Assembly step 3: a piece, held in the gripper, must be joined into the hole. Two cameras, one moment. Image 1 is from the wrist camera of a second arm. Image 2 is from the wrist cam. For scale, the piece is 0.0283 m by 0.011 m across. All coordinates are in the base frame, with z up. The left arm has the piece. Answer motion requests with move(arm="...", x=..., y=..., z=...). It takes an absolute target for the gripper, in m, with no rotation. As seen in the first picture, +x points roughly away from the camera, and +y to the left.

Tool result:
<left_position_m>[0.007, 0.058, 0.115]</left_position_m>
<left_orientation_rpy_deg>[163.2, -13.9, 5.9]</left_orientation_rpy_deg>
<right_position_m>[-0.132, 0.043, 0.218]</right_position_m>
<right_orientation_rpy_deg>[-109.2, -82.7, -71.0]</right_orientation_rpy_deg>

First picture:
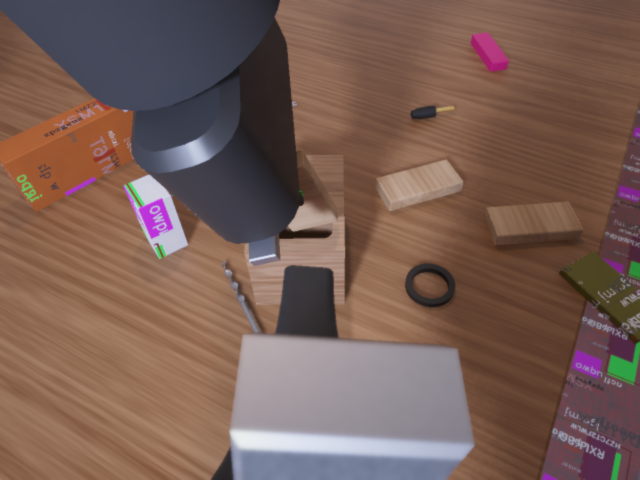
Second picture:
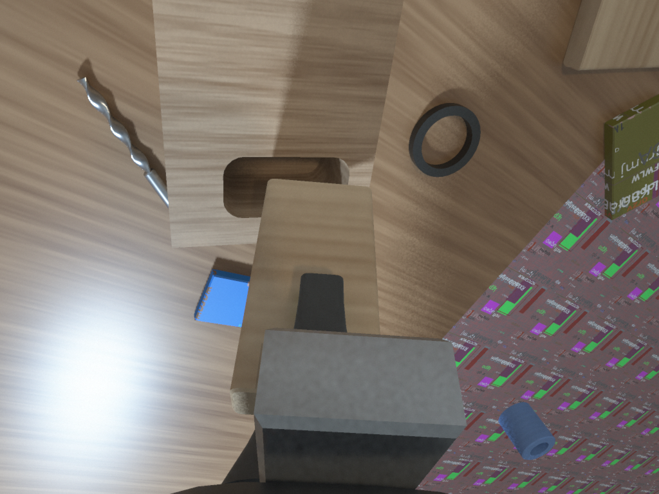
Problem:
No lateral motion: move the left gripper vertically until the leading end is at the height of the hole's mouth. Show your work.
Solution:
Now at [0.007, 0.058, 0.115]
Move by [0.000, 0.000, -0.006]
x: 0.007 + 0.000 = 0.007
y: 0.058 + 0.000 = 0.058
z: 0.115 - 0.006 = 0.109
Answer: move(arm="left", x=0.007, y=0.058, z=0.109)
